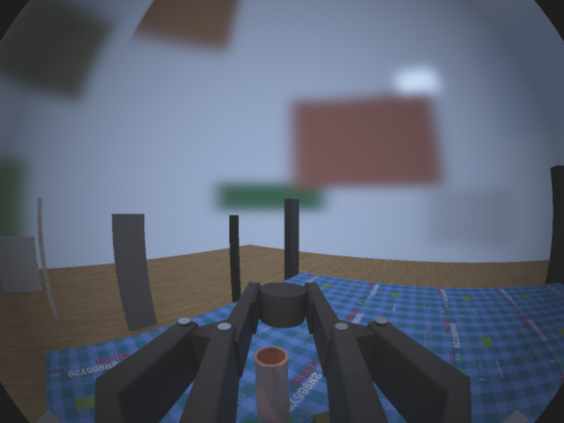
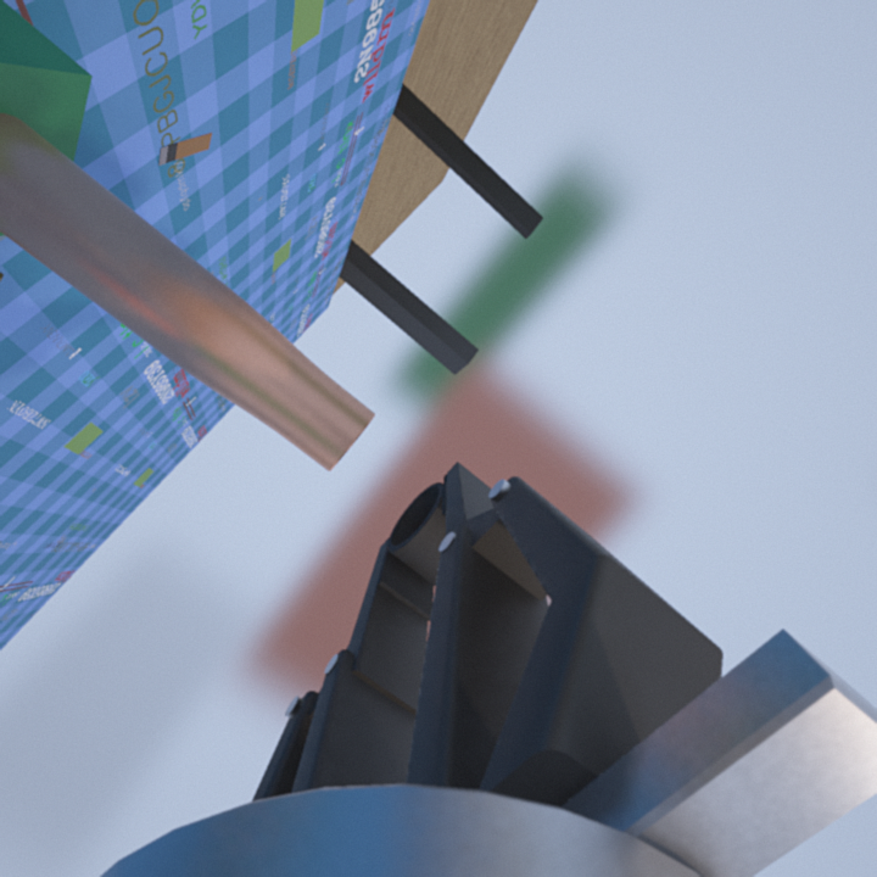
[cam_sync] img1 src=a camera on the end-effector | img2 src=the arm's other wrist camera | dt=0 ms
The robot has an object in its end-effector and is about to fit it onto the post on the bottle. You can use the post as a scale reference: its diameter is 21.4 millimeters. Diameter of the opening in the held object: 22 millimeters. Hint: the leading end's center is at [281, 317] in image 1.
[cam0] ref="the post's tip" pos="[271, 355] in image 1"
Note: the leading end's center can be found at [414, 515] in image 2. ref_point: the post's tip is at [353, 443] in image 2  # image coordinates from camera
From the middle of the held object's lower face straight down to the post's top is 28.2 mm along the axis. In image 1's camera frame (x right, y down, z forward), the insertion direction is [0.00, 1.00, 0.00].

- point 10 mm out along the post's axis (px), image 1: [270, 343]
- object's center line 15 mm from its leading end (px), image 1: [282, 294]
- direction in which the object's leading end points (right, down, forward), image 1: [-0.04, 1.00, -0.06]
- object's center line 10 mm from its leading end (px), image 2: [439, 534]
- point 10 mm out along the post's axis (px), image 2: [380, 464]
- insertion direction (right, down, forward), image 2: [-0.76, -0.62, -0.16]
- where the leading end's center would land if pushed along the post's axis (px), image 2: [340, 458]
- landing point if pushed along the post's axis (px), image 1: [281, 354]

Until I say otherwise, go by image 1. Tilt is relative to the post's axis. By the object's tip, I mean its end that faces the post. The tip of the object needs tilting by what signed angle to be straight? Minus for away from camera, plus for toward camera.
-3°

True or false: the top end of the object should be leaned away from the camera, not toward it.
False

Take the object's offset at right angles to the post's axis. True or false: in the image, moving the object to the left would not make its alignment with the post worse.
True

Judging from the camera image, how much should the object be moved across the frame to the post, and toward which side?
6.7 mm toward the left

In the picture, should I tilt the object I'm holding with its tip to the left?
No

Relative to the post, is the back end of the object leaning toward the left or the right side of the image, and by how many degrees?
Toward the right side, 2 degrees

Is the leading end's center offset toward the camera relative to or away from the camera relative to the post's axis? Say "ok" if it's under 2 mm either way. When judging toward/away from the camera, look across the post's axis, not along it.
ok
